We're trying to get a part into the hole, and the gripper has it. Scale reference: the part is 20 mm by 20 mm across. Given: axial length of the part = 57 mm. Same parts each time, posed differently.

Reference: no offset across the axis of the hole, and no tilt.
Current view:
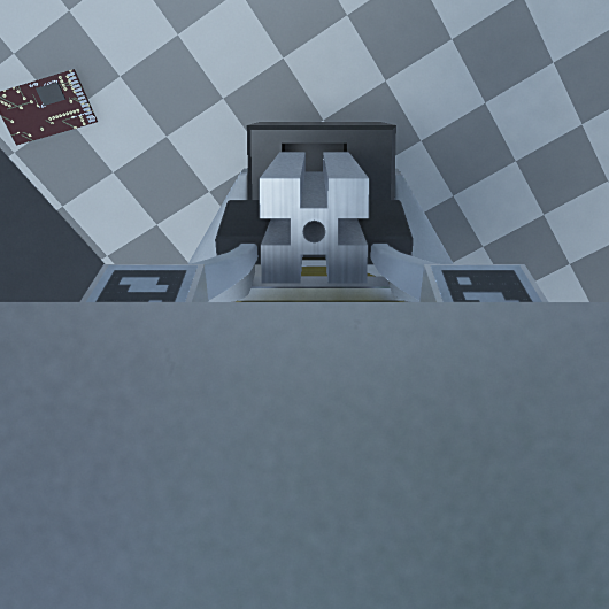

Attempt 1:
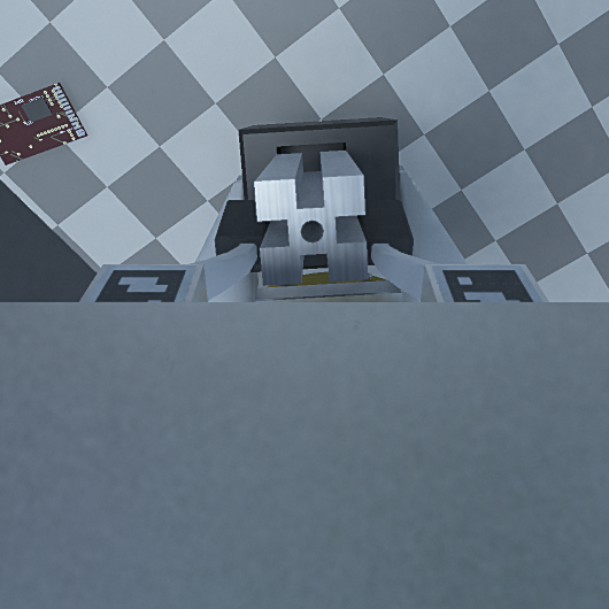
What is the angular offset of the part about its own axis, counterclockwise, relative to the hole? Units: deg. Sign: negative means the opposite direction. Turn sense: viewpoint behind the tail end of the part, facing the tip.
0.0

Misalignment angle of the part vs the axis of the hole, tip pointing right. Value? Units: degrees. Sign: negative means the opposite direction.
0.1

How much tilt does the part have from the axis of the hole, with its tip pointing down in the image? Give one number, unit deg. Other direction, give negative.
0.0

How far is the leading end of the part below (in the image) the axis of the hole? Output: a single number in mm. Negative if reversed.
0.4

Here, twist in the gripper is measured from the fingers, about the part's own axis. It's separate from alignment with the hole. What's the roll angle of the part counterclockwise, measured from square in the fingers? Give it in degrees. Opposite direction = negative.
3.5

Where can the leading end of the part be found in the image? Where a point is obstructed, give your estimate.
(313, 186)

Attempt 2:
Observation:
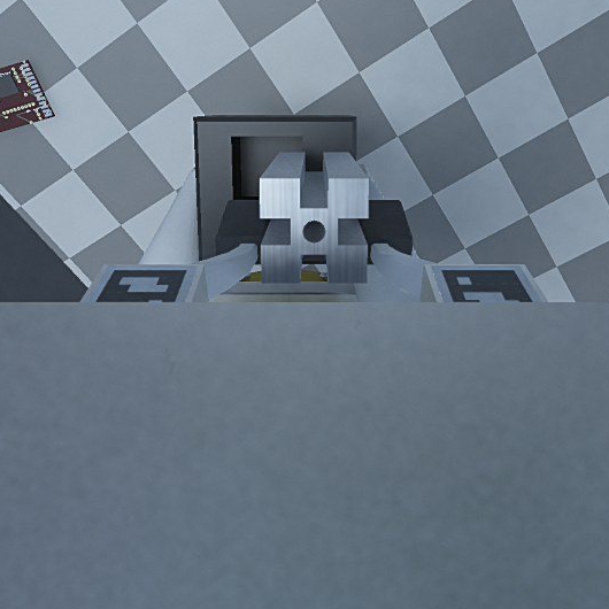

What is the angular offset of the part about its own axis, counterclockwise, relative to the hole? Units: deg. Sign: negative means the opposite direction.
0.0

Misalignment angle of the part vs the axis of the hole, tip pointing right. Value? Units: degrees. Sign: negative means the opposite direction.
0.0

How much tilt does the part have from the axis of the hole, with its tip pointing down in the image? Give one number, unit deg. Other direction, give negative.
0.0

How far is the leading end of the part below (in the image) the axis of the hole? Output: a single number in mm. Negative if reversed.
3.1

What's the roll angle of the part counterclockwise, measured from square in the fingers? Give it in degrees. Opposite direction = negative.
0.0

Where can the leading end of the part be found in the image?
(314, 186)

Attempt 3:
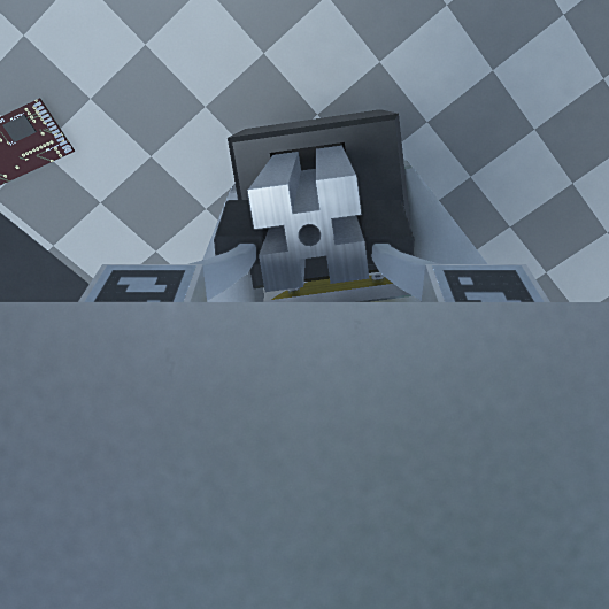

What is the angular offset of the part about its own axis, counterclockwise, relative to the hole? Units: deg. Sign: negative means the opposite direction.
0.0

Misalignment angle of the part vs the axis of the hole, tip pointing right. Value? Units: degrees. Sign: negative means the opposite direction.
0.4

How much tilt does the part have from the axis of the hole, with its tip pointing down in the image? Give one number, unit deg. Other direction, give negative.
-0.1

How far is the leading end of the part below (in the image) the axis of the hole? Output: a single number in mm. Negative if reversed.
-0.2

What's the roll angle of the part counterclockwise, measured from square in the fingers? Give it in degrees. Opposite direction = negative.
8.0

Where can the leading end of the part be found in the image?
(312, 184)

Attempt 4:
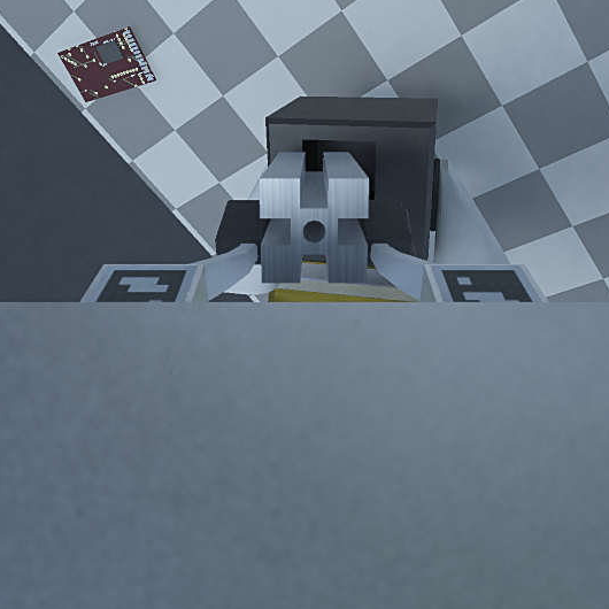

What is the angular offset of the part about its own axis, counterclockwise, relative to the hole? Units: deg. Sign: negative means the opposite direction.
0.0

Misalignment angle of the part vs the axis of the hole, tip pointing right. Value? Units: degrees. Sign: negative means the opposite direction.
-12.9

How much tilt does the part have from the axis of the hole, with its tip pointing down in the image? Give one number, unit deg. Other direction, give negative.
10.1

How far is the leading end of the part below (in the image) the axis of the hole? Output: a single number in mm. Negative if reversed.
1.6

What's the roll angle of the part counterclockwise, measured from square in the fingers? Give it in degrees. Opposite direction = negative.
0.0

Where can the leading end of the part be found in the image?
(314, 186)

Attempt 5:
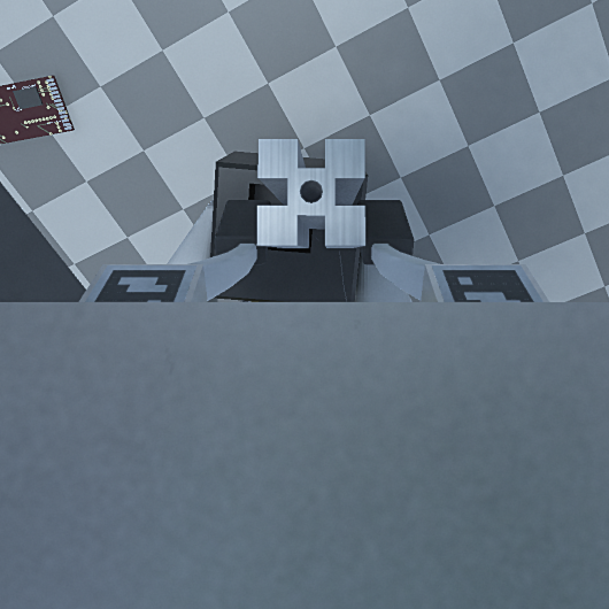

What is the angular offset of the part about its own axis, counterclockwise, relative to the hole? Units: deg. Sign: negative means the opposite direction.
5.0

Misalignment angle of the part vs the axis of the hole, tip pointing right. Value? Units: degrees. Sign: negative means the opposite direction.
1.6

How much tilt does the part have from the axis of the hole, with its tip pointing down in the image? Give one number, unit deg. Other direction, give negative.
15.8

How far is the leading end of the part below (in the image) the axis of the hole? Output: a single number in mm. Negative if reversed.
-5.5

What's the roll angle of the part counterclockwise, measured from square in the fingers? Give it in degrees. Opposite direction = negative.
-0.2

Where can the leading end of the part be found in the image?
(317, 213)

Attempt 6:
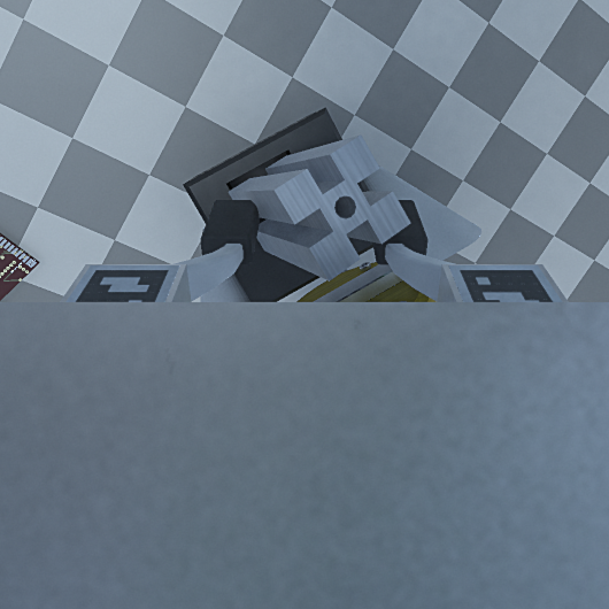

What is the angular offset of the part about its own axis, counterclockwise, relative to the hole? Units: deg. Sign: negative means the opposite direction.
2.4

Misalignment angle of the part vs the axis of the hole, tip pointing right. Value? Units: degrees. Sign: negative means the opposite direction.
-9.9

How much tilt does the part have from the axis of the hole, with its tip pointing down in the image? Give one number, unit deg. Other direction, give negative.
5.2

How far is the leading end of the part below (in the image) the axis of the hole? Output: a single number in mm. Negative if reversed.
0.6

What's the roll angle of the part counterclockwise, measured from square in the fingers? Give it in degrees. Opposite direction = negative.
31.9

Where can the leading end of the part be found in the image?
(275, 203)

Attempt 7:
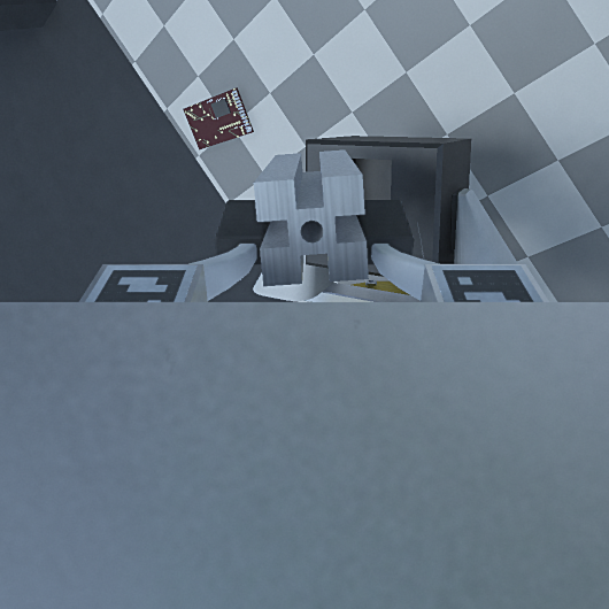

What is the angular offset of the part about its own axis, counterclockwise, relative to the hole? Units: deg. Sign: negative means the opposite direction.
4.2

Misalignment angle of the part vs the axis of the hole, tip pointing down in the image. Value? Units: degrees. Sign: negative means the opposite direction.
-9.2

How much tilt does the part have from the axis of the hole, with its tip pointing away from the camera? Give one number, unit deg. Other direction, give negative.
26.9

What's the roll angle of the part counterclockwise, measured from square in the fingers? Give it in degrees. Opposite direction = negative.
4.2

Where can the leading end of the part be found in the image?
(312, 186)
